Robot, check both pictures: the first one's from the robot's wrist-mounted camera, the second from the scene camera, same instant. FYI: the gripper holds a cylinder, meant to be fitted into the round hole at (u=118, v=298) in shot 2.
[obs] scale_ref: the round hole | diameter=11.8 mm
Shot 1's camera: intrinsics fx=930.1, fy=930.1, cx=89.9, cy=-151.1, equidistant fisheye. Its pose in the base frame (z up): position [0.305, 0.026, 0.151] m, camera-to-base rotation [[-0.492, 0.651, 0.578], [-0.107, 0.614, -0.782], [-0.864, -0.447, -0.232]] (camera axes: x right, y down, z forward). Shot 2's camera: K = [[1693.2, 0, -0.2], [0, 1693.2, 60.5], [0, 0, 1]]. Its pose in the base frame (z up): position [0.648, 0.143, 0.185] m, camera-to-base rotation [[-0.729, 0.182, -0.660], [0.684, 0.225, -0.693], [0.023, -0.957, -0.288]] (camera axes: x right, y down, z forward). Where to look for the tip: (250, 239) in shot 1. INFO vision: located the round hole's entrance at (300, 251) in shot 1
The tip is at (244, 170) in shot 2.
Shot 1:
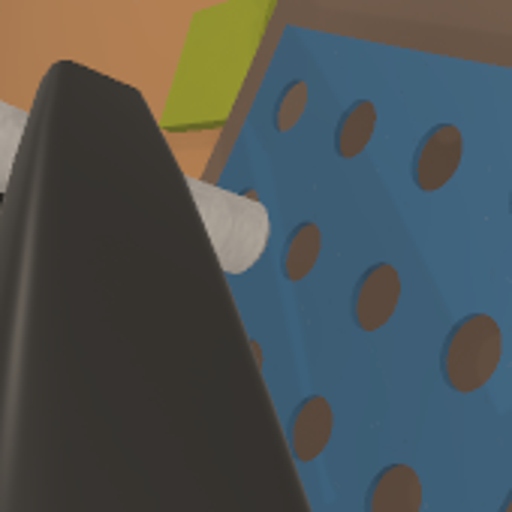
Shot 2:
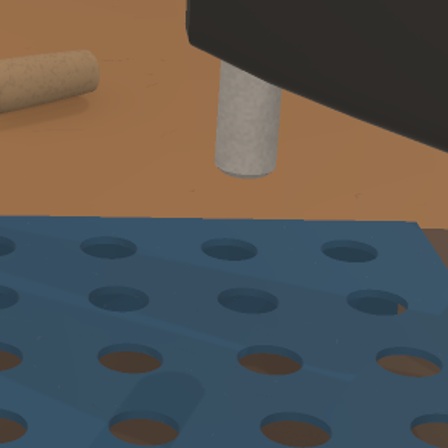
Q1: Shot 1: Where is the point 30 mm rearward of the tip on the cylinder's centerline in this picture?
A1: (76, 176)
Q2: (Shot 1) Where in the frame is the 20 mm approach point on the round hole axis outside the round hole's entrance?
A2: (211, 221)
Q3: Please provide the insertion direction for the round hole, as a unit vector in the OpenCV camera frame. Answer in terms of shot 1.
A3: [0.86, 0.45, 0.23]
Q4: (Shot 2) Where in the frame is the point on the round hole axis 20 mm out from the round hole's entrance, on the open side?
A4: (123, 201)
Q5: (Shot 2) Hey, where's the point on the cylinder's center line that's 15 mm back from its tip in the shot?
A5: (250, 94)
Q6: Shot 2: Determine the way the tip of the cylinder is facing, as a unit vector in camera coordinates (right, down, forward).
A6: [-0.02, 0.96, 0.29]
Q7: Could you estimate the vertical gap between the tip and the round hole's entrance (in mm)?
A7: 26 mm
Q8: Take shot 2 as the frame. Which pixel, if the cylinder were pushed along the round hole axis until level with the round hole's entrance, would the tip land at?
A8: (236, 294)
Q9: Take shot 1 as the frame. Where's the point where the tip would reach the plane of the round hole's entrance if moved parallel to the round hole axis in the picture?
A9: (374, 279)
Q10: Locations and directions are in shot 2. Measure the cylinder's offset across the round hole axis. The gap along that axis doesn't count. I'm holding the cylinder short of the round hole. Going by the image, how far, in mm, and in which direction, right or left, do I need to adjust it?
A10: 22 mm, left
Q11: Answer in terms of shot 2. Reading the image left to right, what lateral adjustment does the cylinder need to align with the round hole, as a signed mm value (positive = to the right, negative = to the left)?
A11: -22 mm
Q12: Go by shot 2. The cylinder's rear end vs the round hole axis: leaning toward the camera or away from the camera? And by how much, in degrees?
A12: 0.0 degrees
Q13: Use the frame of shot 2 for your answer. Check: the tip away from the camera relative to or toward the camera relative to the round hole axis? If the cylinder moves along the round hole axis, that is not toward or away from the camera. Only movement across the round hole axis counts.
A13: away
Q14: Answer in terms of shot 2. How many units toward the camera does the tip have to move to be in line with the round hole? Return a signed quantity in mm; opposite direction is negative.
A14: 6
